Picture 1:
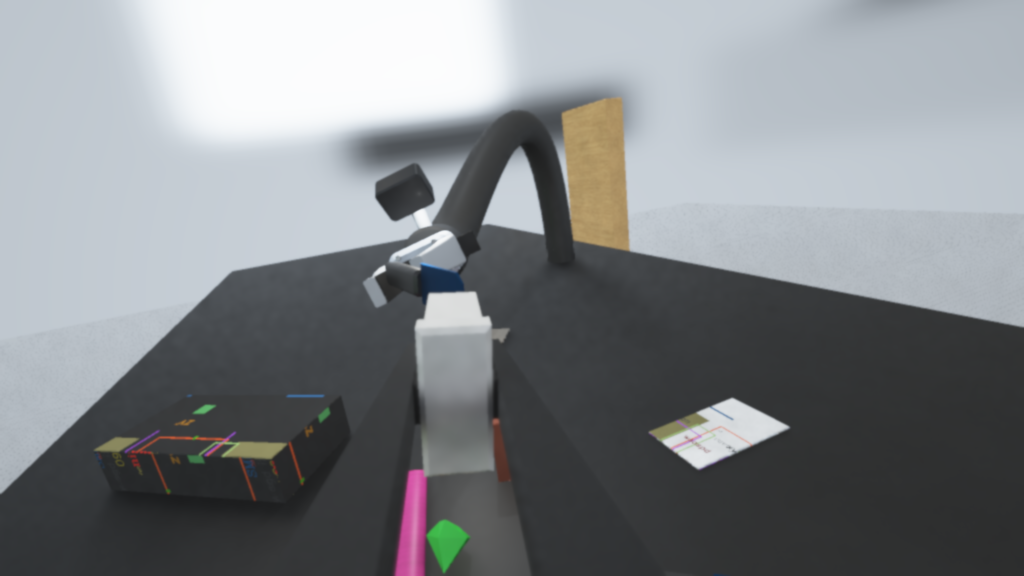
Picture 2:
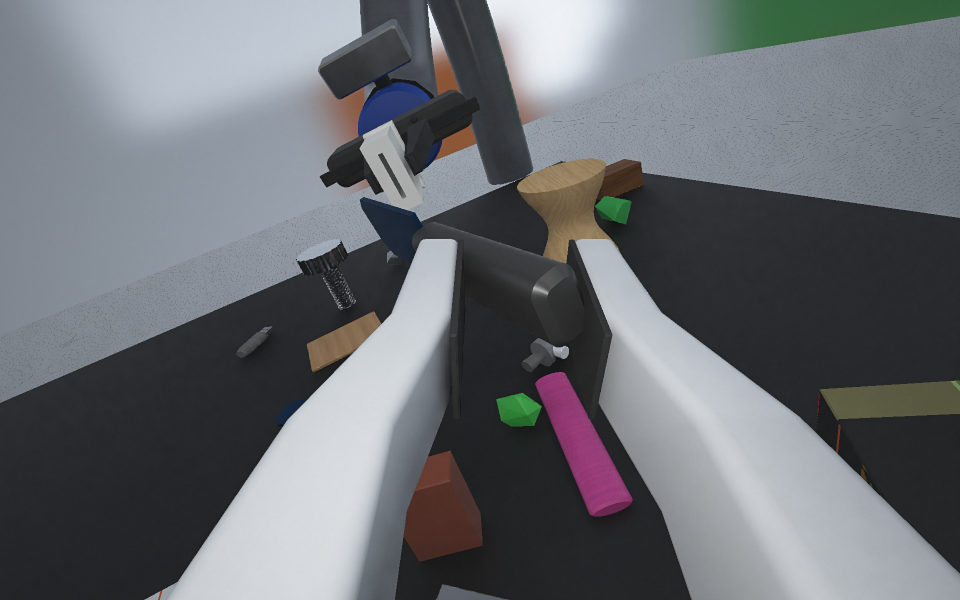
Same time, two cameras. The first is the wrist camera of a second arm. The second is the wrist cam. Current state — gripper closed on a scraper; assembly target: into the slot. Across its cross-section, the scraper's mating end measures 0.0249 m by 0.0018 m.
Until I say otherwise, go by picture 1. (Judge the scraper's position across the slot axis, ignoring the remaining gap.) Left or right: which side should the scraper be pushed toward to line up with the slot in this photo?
left
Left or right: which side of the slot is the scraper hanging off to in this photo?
right
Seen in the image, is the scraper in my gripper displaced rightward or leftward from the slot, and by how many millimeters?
Rightward, 5.6 mm
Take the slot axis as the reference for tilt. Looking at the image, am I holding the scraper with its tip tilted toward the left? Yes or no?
No
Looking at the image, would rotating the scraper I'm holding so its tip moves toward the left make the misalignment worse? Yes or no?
No
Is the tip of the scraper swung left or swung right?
It's swung right.
